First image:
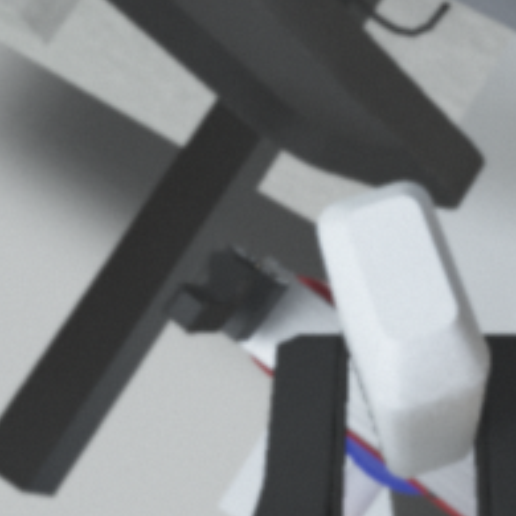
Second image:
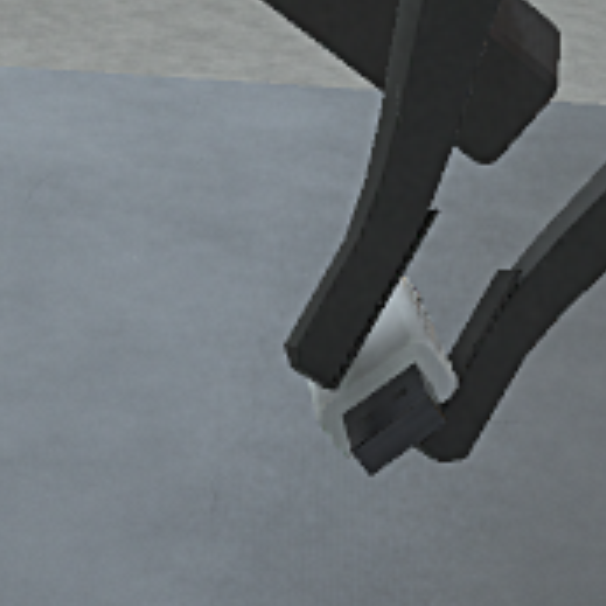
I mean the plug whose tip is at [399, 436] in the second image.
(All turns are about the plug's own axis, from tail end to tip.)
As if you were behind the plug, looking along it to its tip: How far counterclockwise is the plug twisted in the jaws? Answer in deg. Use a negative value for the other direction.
18.9
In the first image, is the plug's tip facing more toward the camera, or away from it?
Away
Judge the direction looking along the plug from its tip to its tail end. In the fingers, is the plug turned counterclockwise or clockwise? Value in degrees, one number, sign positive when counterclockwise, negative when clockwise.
-18.9
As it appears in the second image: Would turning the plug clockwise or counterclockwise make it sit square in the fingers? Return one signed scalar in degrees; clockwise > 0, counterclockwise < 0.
-18.9
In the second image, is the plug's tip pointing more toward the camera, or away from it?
Toward
